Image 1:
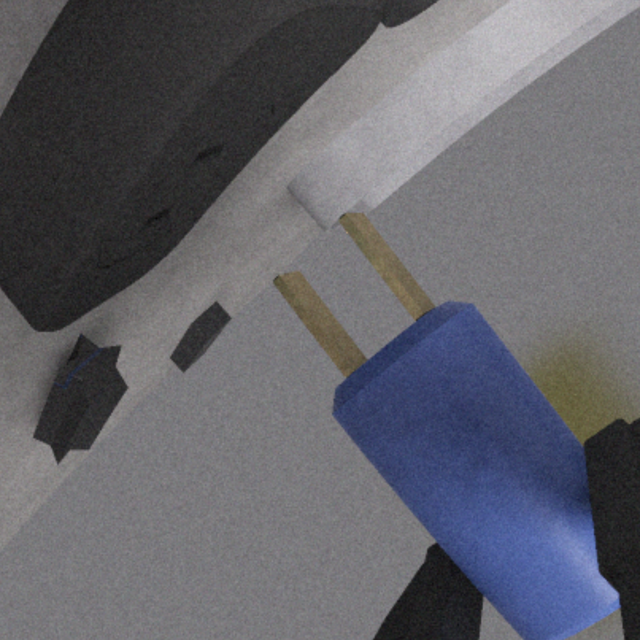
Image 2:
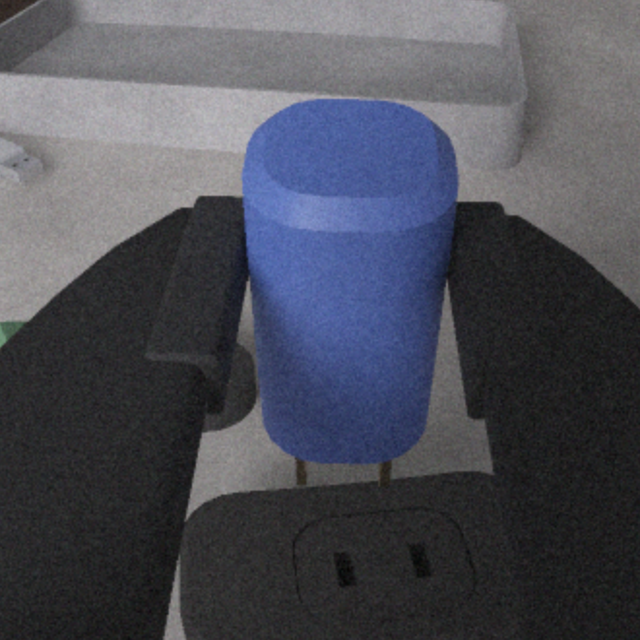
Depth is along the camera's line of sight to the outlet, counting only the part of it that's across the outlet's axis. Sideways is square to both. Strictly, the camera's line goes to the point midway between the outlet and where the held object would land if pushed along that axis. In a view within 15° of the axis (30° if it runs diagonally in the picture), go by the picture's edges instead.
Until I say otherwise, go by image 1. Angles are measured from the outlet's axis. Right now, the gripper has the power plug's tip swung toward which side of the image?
Right
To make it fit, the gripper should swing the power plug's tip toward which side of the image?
Left
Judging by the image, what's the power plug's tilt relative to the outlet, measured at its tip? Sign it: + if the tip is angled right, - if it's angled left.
4°
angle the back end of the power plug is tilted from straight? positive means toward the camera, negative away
+9°
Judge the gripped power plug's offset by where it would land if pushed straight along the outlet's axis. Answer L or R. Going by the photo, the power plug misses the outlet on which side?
R
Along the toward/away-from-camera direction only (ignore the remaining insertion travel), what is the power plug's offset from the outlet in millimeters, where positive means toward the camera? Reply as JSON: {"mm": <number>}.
{"mm": -1.8}
